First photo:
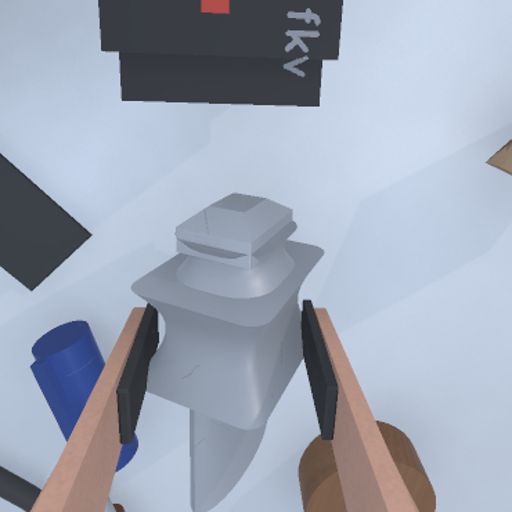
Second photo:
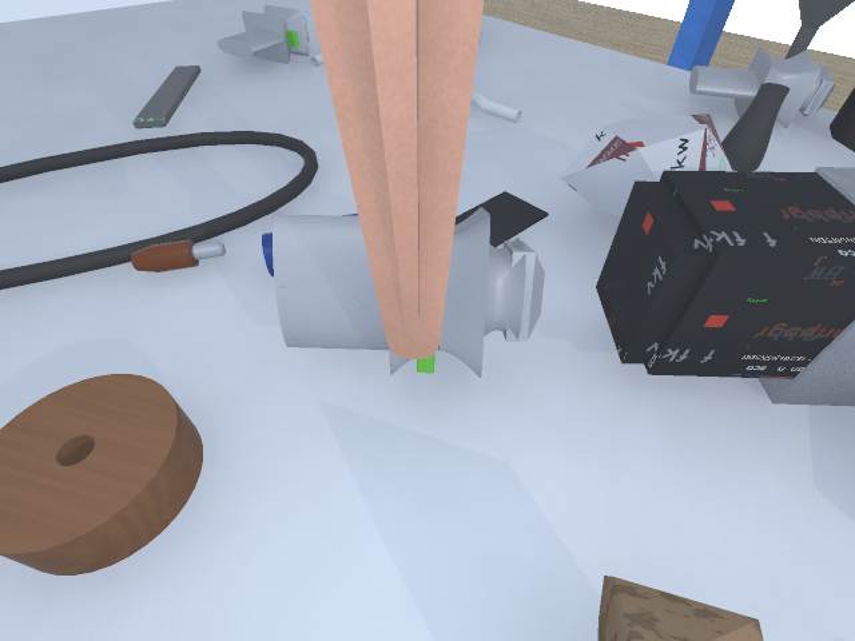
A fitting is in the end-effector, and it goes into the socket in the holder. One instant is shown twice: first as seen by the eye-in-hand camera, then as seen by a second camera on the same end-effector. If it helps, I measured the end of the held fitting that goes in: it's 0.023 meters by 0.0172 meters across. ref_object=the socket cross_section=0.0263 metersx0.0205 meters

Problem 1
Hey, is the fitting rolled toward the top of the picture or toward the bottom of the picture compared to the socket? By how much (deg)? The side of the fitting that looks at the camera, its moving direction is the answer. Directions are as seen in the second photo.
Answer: 28° up
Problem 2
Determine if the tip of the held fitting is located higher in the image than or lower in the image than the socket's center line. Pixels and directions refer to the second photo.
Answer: lower
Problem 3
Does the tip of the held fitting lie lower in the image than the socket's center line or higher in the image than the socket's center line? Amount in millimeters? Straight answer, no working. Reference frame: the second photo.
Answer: 5 mm lower
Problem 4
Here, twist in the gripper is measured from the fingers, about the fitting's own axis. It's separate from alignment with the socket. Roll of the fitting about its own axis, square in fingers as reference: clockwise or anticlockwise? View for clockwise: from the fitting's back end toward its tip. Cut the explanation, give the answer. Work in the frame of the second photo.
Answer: anticlockwise
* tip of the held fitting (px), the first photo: (238, 201)
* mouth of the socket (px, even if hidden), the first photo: (224, 94)
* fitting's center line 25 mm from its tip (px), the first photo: (236, 303)
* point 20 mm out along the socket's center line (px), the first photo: (223, 192)
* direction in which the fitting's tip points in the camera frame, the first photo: [0.04, -0.96, -0.29]
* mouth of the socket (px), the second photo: (628, 274)
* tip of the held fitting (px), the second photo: (539, 289)
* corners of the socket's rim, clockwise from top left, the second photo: (633, 209), (659, 259), (622, 336), (604, 285)
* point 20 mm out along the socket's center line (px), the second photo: (551, 272)
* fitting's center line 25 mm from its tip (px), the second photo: (445, 287)
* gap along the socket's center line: 23 mm
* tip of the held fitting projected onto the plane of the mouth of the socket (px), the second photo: (627, 292)
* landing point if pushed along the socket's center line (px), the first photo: (241, 93)
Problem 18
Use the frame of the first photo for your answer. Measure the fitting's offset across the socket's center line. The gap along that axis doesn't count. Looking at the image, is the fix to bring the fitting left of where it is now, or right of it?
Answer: The fix is to bring it left.
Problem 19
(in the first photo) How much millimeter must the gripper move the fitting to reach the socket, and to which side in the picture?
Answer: 3 mm to the left
